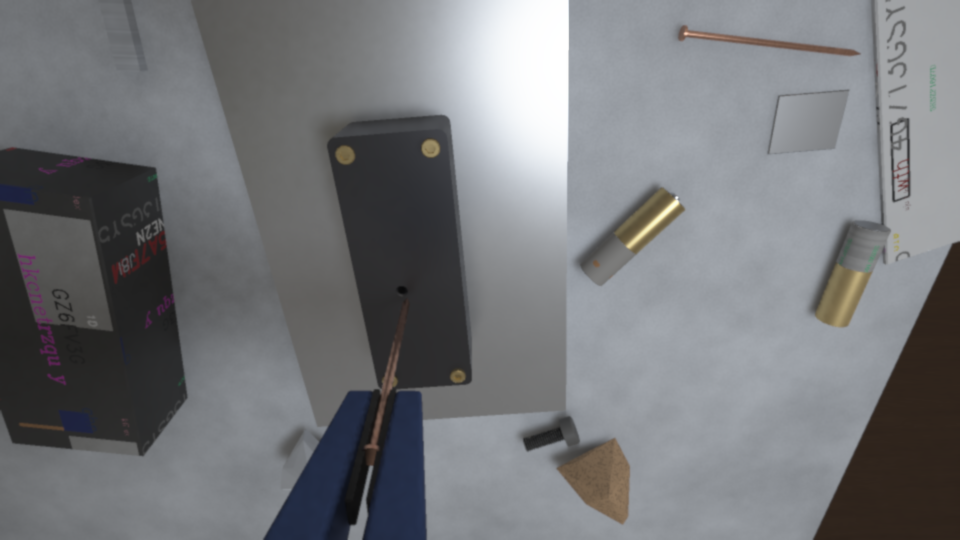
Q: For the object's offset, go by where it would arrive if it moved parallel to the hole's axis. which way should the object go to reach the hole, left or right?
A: left
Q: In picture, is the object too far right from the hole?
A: Yes
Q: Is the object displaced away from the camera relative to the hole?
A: Yes
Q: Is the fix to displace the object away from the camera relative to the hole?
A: No
